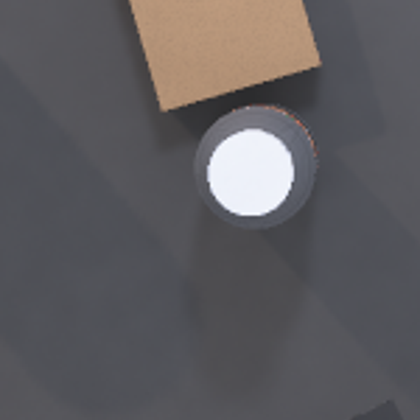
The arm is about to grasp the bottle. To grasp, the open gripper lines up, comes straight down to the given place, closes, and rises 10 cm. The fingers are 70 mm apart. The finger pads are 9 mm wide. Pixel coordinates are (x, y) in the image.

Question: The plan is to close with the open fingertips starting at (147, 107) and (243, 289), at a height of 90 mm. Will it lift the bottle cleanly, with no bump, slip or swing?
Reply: No
